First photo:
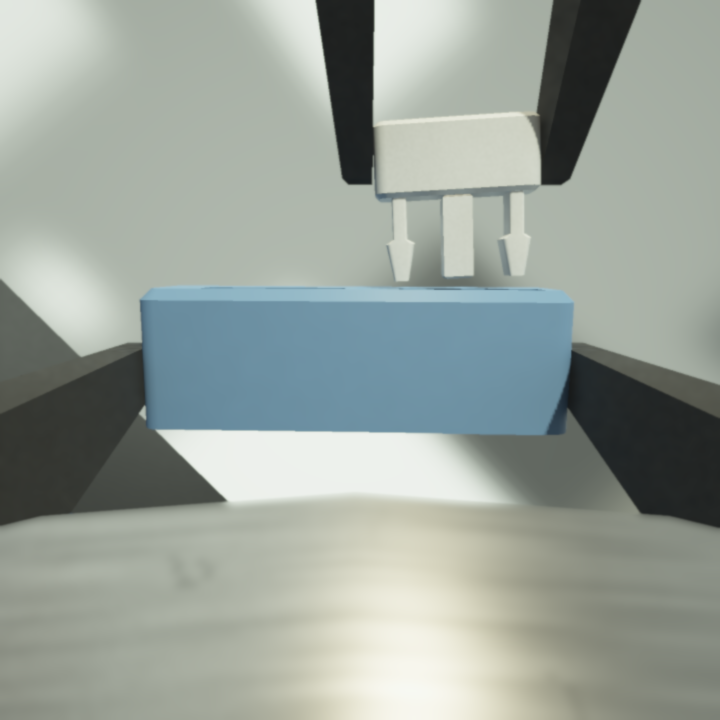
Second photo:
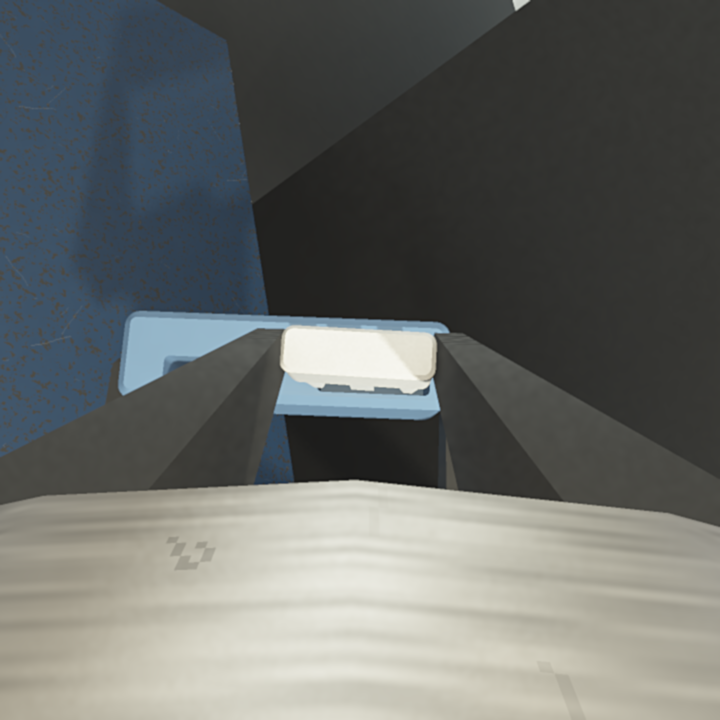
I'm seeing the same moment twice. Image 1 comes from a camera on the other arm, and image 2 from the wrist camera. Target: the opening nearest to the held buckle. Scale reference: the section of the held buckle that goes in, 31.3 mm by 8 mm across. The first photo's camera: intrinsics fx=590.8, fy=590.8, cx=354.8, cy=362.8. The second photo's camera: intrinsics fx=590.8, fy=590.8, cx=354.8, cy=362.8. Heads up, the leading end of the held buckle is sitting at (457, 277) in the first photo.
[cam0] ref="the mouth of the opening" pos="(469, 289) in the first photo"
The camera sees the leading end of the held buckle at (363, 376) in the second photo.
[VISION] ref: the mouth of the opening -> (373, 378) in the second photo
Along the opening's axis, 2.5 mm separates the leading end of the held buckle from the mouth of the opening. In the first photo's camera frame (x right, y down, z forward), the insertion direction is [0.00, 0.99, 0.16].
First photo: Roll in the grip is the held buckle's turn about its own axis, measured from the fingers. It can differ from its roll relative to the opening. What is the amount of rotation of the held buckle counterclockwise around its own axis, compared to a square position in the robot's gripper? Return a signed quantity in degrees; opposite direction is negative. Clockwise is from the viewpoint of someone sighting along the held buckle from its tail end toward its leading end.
-2
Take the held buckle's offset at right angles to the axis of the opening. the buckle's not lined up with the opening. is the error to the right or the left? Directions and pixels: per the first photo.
to the left
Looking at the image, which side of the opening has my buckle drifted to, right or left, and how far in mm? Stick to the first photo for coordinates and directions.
Left, 3 mm
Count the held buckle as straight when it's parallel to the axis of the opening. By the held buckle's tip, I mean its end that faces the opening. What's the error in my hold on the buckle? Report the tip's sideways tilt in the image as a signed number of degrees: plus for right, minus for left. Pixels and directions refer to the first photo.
3°
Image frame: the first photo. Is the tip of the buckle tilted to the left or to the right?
The tip is tilted to the right.
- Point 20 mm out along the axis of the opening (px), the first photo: (473, 197)
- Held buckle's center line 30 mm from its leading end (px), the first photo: (454, 138)
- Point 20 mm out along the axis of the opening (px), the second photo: (375, 365)
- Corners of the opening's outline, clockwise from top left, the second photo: (318, 361), (430, 365), (429, 396), (316, 391)
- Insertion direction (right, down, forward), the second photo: [0.00, 0.19, 0.98]
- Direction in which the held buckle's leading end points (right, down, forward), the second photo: [0.06, 0.19, 0.98]
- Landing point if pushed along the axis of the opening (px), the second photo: (363, 377)
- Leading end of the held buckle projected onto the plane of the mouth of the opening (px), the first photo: (456, 289)
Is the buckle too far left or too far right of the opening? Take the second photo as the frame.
left
